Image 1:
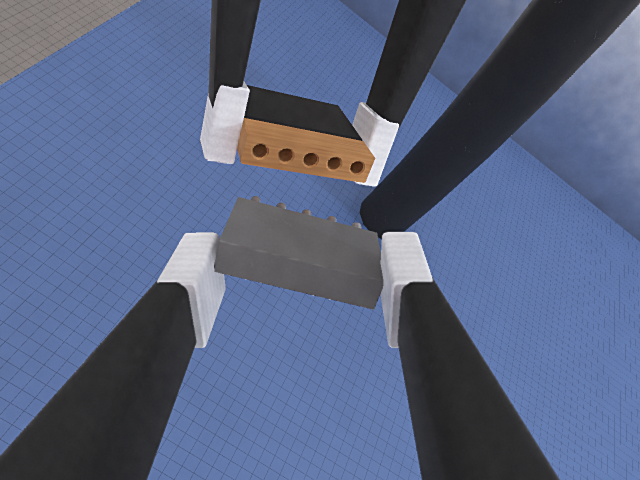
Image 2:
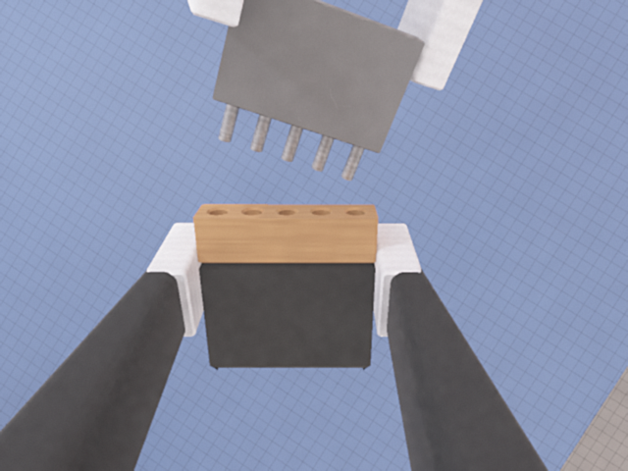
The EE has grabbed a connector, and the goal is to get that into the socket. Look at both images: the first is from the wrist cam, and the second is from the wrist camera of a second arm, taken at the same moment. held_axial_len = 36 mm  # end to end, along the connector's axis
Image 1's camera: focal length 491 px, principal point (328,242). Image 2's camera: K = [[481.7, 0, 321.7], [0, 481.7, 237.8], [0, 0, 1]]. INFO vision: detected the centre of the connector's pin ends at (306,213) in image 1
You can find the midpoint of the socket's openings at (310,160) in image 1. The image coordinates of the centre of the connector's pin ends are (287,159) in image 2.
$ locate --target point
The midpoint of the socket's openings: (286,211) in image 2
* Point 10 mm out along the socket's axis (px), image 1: (319,176)
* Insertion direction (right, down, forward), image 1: [-0.27, -0.61, 0.75]
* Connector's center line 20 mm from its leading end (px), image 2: (311,81)
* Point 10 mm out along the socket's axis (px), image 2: (285,169)
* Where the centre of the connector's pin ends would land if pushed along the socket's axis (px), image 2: (288,192)
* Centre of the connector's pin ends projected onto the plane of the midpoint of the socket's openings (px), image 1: (299,198)

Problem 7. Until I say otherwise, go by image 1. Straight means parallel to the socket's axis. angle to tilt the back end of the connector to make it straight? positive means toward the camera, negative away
-16.1°

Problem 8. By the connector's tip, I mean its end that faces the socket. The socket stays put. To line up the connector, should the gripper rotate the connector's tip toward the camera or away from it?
Rotate the tip 16.1° toward the camera.

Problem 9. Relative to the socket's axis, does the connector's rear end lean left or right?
Left

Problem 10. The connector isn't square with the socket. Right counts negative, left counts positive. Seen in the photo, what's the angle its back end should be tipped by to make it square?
-11.0°

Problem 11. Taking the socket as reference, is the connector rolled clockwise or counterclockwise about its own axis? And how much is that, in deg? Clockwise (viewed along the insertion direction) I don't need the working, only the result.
1.6° counterclockwise

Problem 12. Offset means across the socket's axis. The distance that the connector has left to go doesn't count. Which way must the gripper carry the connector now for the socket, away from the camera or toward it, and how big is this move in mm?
Toward the camera, 11 mm.

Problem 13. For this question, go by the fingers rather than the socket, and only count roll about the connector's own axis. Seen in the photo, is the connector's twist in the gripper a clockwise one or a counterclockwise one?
It's a clockwise twist.

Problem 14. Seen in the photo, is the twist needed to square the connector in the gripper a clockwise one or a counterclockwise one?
It's a counterclockwise twist.

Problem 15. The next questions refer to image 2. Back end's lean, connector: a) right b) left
a

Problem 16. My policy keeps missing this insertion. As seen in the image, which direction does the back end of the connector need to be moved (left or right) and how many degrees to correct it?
Left, 18.1 degrees
